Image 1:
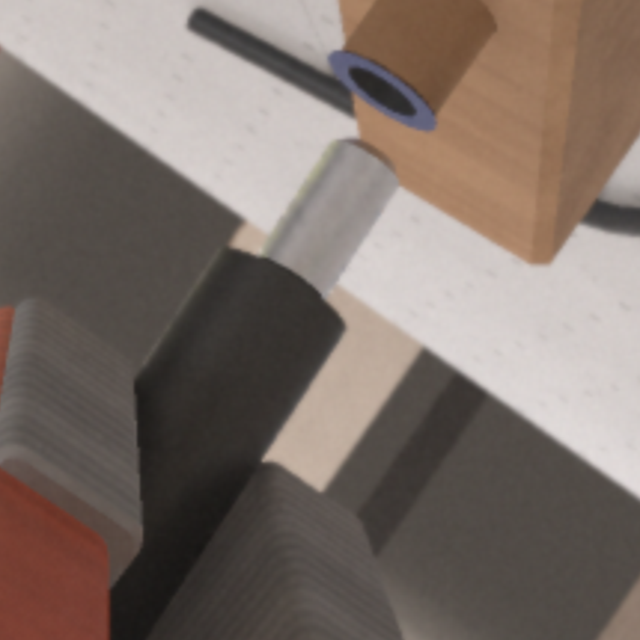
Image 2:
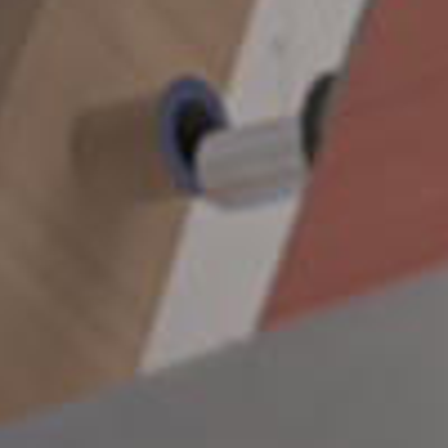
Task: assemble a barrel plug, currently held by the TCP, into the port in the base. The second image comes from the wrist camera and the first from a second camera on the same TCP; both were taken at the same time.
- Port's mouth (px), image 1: (382, 91)
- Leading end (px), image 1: (370, 154)
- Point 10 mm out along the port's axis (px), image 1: (302, 205)
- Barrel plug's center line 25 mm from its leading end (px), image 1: (167, 465)
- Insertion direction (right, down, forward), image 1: [0.57, -0.82, 0.07]
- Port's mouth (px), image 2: (196, 136)
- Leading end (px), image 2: (214, 174)
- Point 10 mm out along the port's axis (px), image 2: (311, 110)
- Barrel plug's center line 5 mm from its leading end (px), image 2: (273, 160)
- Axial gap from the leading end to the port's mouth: 6.4 mm
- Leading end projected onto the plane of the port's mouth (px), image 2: (137, 190)
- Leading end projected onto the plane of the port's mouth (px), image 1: (425, 77)
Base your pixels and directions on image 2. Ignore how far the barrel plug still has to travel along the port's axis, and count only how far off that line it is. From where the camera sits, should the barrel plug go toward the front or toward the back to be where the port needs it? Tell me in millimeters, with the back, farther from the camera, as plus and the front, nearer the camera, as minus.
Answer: +8.1 mm
